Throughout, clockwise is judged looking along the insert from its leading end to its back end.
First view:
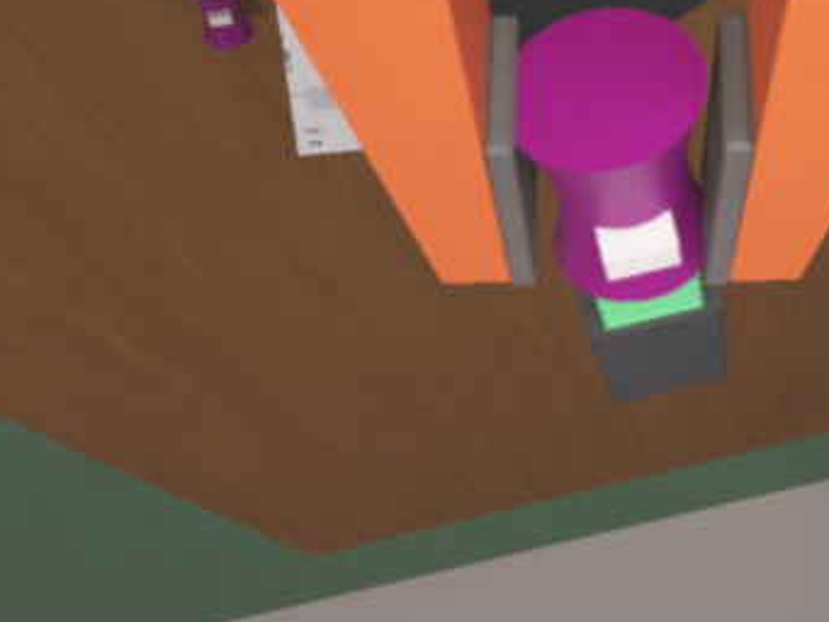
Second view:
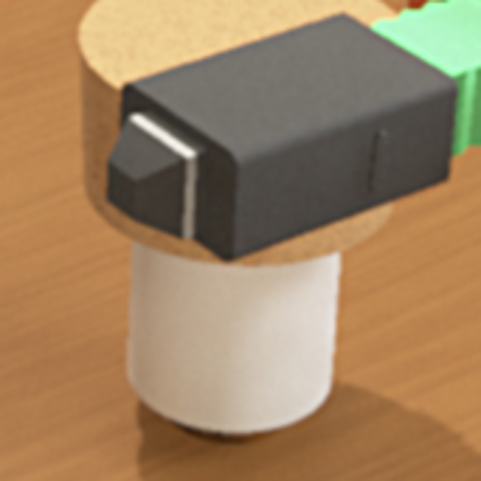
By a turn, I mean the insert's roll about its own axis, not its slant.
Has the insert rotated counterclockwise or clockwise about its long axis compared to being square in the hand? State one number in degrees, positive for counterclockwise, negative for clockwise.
-12
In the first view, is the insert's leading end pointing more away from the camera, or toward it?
Away
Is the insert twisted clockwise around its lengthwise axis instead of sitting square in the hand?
Yes
